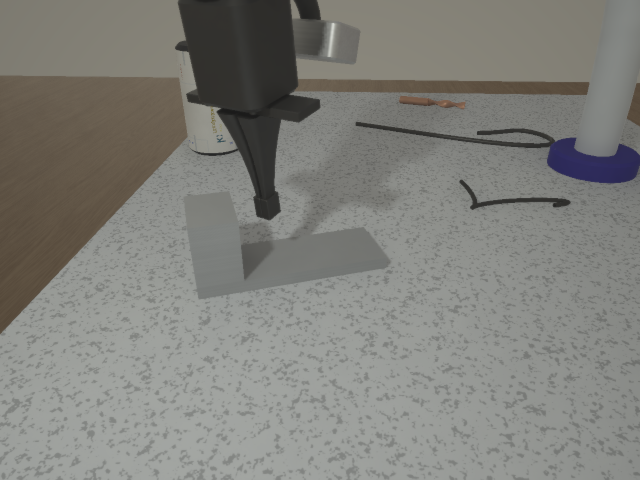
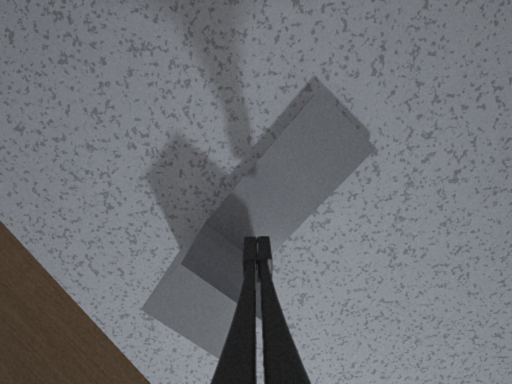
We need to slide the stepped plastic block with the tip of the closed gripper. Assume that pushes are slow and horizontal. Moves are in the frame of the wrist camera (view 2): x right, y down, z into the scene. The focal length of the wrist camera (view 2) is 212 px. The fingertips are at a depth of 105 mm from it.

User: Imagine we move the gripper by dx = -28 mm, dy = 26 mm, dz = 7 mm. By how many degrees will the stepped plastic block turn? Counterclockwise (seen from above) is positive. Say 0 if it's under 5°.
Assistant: 0
